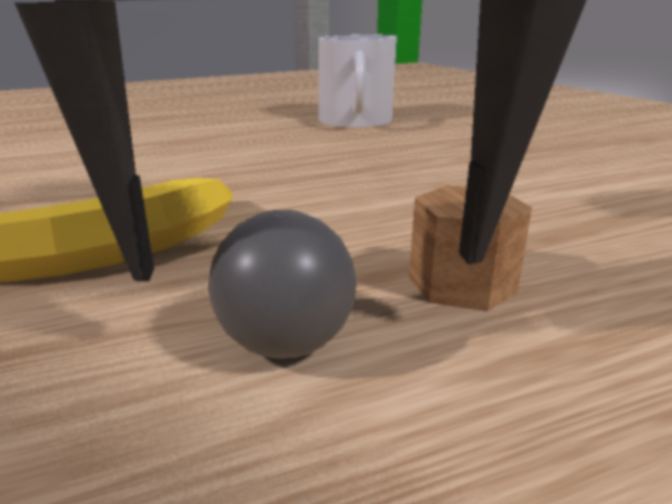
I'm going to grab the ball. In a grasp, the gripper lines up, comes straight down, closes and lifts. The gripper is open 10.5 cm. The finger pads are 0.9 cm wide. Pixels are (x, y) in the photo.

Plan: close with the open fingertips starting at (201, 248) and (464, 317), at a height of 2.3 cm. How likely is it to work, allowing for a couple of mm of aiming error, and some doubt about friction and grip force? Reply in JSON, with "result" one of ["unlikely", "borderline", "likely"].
{"result": "likely"}
